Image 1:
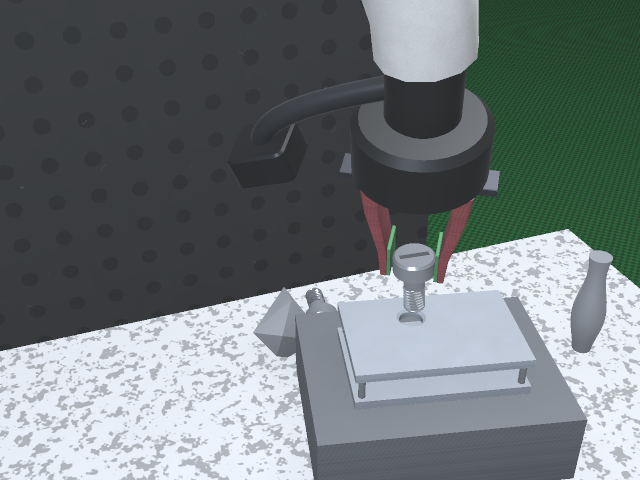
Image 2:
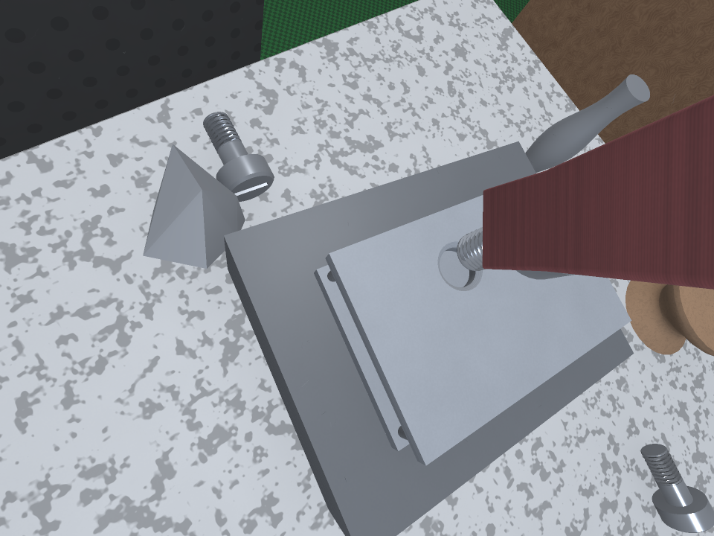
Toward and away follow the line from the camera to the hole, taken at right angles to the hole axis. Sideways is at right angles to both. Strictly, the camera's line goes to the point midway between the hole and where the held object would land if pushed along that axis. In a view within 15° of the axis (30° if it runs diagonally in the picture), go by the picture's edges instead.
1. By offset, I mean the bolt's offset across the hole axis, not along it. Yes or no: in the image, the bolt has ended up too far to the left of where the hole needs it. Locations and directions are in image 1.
No
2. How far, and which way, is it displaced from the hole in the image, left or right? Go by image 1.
1.6 mm right
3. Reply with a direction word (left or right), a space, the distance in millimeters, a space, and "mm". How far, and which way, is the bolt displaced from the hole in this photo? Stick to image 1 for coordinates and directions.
right 1.6 mm
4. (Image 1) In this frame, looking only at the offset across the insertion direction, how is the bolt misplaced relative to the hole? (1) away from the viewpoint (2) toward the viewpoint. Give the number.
1
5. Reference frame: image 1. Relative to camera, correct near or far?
Near
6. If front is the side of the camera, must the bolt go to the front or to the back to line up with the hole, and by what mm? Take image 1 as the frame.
To the front, 3.3 mm.
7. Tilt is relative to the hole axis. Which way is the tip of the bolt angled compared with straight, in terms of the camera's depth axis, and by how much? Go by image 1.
Away from the camera, 6°
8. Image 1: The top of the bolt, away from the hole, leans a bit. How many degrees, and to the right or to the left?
3° to the left
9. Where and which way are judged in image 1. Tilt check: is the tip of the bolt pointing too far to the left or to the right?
right
